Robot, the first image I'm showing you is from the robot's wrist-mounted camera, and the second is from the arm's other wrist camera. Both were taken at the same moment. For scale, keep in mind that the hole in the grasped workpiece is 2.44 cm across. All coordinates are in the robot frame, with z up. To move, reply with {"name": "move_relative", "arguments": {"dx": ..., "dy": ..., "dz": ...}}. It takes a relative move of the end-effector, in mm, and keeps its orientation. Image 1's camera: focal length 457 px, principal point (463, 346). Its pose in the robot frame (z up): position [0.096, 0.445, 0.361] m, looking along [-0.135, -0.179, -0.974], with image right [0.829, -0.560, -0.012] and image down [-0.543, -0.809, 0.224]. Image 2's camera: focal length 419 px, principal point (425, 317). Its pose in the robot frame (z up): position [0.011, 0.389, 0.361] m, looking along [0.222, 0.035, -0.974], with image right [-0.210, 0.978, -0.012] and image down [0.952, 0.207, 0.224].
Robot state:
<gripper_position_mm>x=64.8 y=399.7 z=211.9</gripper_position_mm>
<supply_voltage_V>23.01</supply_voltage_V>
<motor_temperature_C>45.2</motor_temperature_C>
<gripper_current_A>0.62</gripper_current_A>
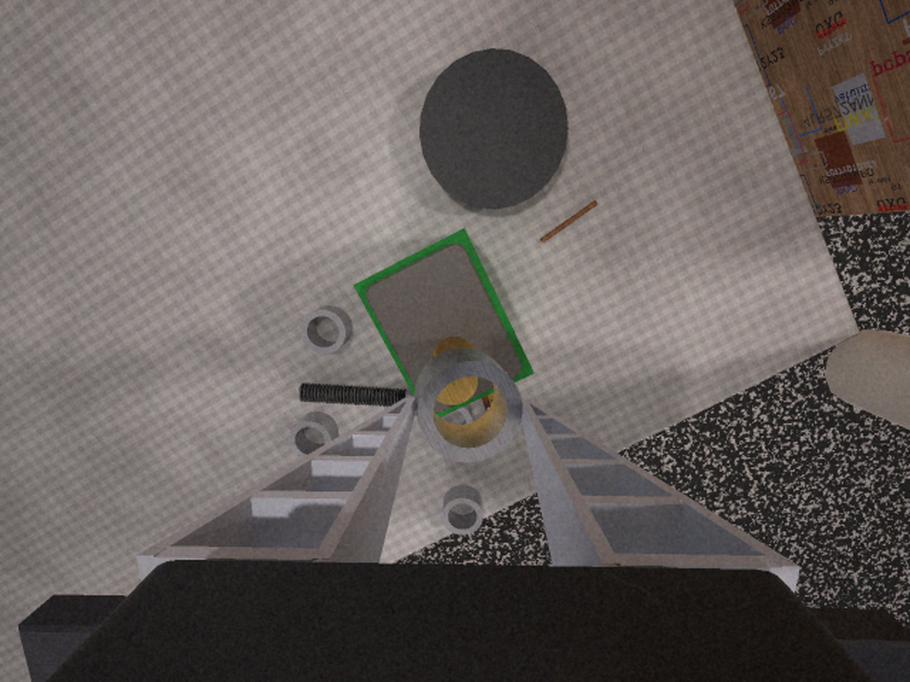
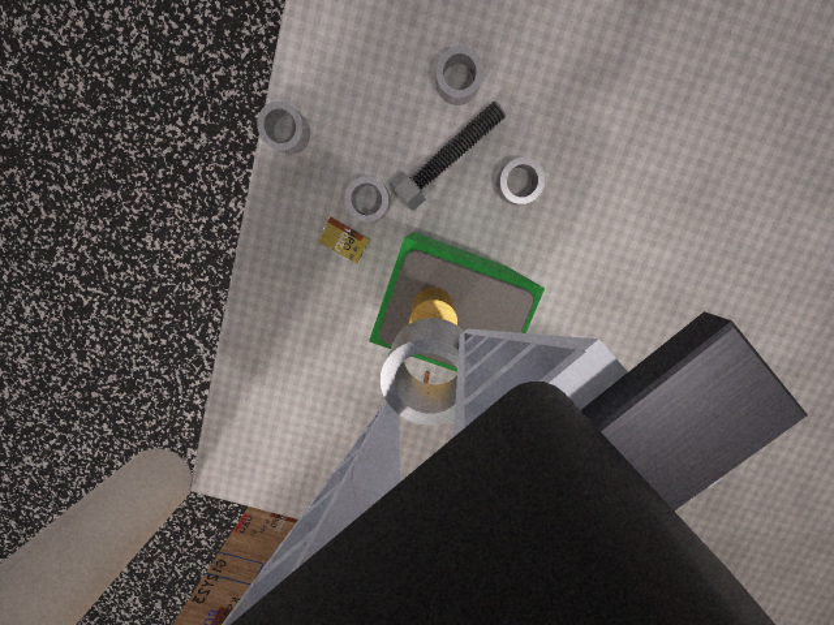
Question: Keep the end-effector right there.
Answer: {"name": "move_relative", "arguments": {"dx": 0.0, "dy": 0.0, "dz": 0.0}}

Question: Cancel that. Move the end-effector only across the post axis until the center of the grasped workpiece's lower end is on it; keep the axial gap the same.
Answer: {"name": "move_relative", "arguments": {"dx": -6.5, "dy": -1.2, "dz": 0.0}}
